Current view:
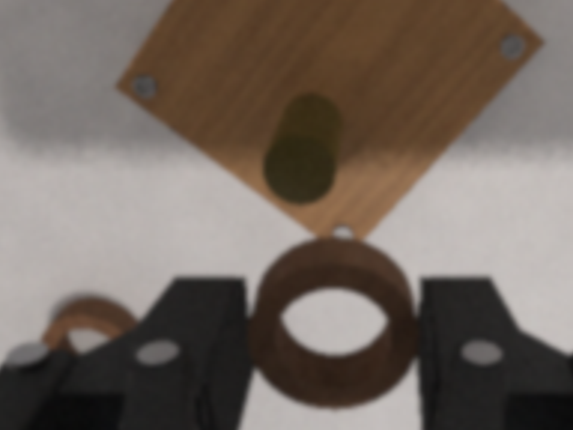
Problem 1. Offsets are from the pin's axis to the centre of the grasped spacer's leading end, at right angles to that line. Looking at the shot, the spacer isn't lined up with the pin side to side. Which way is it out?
Right

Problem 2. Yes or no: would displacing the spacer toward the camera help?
Yes

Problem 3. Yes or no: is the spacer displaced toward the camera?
No

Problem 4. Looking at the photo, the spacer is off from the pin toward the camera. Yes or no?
No
